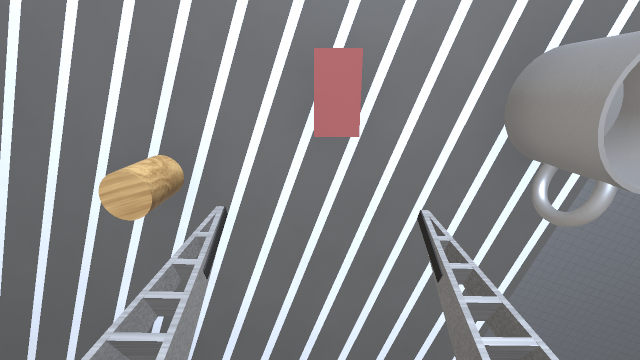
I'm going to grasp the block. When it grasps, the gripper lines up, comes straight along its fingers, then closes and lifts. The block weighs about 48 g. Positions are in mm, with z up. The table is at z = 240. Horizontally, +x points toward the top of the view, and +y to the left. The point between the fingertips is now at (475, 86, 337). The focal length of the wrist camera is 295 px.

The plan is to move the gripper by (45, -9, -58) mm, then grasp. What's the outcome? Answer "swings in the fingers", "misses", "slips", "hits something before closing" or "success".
misses

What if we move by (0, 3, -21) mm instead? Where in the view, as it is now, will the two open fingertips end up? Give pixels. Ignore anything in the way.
(231, 195) and (400, 199)

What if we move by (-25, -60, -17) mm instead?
(343, 238) and (507, 241)

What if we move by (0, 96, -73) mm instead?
(124, 171) and (255, 174)

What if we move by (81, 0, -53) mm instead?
(240, 48) and (402, 53)

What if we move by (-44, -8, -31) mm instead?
(260, 255) and (409, 257)

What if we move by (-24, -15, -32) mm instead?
(268, 226) and (421, 229)

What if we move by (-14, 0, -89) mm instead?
(261, 182) and (381, 185)

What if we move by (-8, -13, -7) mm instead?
(257, 219) and (437, 222)
